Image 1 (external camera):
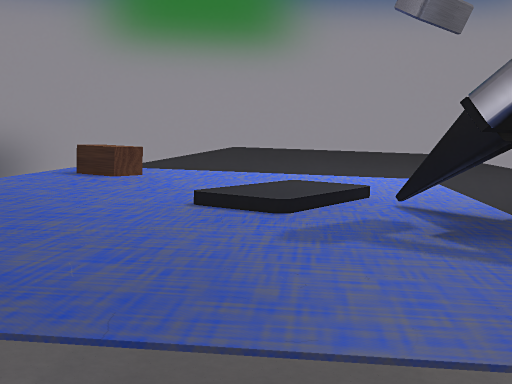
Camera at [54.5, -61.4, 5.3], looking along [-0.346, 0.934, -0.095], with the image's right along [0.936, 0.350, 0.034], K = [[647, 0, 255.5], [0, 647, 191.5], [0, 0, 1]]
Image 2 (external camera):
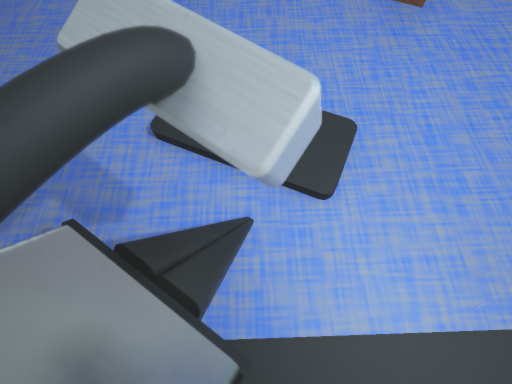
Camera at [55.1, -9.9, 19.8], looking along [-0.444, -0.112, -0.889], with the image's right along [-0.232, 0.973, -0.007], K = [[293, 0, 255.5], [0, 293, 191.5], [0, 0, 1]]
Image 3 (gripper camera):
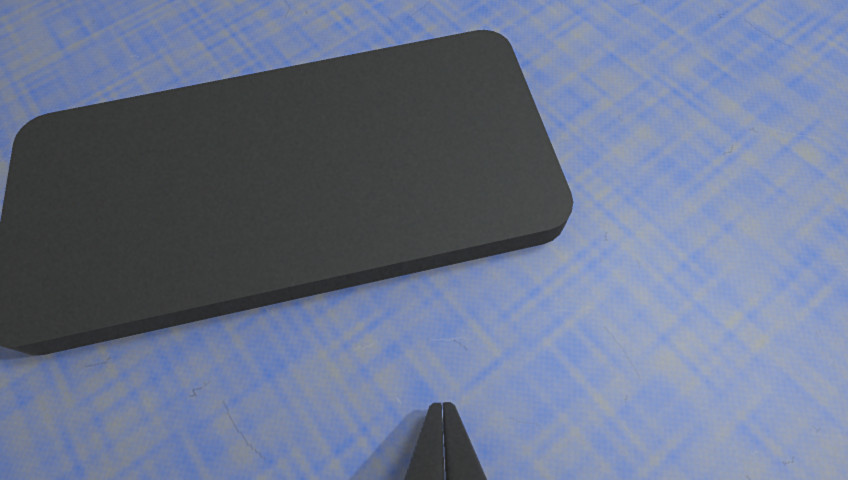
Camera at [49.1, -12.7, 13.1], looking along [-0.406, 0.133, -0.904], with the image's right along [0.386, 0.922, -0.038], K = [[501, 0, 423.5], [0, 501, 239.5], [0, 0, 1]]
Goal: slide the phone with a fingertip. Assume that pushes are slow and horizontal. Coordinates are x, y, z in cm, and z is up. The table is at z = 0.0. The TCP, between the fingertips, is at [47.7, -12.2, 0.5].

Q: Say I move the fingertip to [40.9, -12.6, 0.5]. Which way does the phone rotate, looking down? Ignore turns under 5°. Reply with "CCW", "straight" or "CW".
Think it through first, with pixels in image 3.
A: The push goes from [442, 409] to [336, 190].
In image 3, it goes mostly up.
The center of mass is at [282, 175].
The push's line passes right of the center of mass.
Pushing up, right of the center of mass, turns it counterclockwise.
Answer: CCW
